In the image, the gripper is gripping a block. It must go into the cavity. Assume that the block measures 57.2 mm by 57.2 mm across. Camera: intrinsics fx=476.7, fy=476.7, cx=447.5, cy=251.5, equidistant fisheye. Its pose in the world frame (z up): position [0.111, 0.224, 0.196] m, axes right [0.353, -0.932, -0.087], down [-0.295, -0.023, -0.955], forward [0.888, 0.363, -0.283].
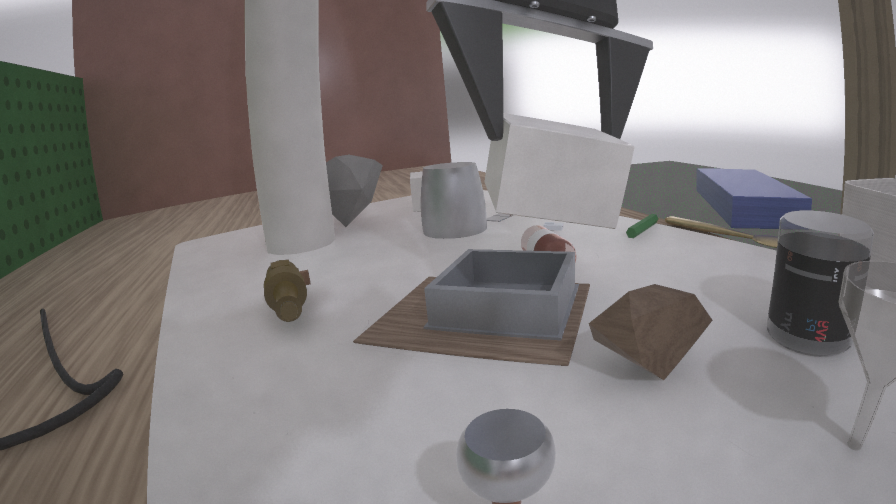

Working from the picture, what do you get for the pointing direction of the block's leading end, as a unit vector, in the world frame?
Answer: [0.01, 0.23, -0.97]
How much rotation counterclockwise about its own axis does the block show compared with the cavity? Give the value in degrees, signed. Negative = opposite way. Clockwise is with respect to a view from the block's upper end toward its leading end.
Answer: 22
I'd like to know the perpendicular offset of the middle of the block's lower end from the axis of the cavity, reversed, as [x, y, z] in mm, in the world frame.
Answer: [2.8, 23.0, 0.0]
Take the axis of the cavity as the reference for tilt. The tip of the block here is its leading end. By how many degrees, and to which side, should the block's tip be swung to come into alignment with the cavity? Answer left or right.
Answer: 13 degrees, right
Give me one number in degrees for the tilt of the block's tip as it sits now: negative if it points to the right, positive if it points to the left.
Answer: +13°
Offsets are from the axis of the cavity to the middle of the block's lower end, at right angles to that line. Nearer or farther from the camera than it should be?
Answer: nearer
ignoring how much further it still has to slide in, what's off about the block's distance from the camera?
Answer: it's too close
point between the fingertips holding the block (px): [557, 145]
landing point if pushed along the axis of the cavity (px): [547, 271]
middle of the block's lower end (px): [544, 203]
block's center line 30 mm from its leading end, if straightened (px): [541, 144]
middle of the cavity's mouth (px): [506, 268]
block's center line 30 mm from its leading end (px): [555, 145]
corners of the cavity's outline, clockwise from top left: [435, 285], [471, 251], [567, 253], [550, 290]
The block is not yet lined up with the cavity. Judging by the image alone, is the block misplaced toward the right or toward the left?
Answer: Toward the right
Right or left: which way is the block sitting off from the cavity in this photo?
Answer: right
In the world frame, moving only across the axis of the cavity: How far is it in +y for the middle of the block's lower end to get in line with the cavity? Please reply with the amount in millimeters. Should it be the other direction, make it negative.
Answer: 23.0
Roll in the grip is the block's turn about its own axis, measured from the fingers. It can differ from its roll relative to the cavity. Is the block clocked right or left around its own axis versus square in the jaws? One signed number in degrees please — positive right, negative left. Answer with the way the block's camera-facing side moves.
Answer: -18
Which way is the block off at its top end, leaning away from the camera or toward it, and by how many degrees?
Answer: Toward the camera, 3°
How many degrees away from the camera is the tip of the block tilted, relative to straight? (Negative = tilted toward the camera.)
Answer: 3°
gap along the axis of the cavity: 36.1 mm
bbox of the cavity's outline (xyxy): [435, 251, 567, 290]
